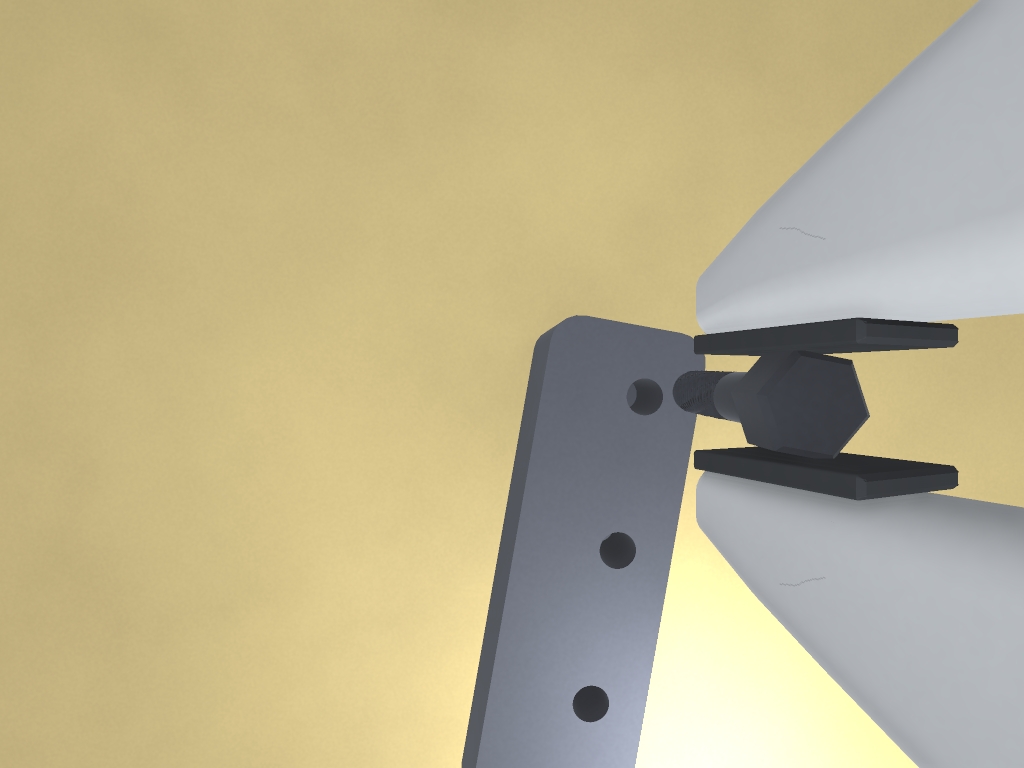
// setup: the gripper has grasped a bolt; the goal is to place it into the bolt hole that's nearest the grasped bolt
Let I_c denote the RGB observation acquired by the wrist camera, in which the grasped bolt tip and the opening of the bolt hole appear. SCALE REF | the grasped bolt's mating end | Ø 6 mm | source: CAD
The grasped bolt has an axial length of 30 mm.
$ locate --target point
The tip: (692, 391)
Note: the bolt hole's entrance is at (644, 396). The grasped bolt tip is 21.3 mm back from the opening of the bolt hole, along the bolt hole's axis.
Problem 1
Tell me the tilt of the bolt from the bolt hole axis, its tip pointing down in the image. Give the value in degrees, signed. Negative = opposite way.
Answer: -1
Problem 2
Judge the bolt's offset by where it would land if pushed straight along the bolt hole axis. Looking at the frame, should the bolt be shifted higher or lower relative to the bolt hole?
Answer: Lower
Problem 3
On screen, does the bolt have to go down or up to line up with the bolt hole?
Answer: Down
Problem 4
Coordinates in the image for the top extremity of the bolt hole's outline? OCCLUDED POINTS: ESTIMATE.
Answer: (646, 378)
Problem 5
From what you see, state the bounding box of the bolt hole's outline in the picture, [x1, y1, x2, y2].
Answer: [626, 378, 662, 415]
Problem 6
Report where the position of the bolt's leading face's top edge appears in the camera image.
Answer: (694, 371)
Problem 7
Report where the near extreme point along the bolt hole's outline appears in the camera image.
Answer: (626, 395)
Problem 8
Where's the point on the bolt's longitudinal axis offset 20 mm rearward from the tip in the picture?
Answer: (761, 399)
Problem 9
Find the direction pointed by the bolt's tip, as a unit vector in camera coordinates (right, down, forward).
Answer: [-0.06, -0.03, 1.00]
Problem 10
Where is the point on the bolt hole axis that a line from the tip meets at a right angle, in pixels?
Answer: (688, 402)
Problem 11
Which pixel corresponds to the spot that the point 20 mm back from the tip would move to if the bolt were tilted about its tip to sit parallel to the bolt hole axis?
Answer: (762, 396)
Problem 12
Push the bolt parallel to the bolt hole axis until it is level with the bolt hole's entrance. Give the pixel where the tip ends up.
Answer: (647, 388)
